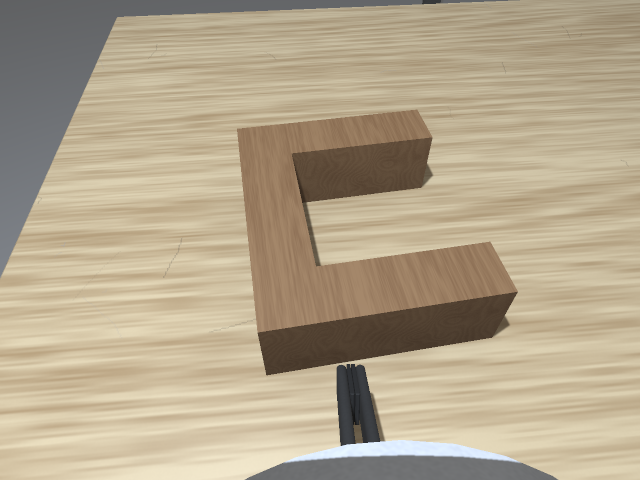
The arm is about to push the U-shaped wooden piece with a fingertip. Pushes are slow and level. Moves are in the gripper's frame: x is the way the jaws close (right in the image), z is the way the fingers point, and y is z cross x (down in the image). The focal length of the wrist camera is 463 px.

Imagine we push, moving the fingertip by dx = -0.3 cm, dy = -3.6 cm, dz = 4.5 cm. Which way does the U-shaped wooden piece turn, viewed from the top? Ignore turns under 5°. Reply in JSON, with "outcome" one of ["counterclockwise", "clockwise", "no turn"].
{"outcome": "no turn"}

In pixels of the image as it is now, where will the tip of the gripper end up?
[337, 244]

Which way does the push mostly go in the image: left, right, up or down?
up

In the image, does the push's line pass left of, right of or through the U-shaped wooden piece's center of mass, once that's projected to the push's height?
Through it
